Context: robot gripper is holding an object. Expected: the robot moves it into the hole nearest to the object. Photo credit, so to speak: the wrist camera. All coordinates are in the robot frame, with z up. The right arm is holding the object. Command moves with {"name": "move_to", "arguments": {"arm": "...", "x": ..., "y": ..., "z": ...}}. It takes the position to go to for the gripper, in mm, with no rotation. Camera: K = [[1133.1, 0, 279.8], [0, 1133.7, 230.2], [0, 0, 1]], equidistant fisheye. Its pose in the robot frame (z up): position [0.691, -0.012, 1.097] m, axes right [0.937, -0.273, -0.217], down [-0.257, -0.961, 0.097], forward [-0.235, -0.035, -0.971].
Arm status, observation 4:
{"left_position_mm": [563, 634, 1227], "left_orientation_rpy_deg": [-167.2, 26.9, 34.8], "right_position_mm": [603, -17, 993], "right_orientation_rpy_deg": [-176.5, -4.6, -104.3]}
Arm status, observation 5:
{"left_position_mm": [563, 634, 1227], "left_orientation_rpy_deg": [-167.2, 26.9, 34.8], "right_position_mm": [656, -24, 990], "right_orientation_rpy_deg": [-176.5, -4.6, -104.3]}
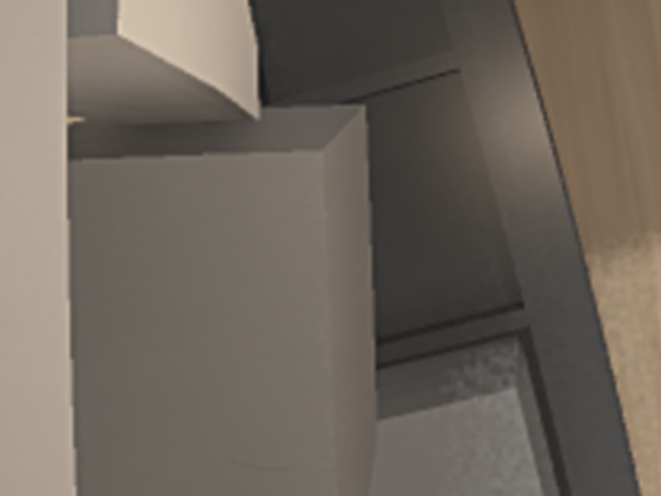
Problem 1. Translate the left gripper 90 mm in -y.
{"name": "move_to", "arguments": {"arm": "left", "x": 563, "y": 544, "z": 1227}}
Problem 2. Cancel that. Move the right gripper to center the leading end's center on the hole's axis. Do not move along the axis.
{"name": "move_to", "arguments": {"arm": "right", "x": 665, "y": -25, "z": 990}}
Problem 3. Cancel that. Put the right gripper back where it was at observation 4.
{"name": "move_to", "arguments": {"arm": "right", "x": 603, "y": -17, "z": 993}}
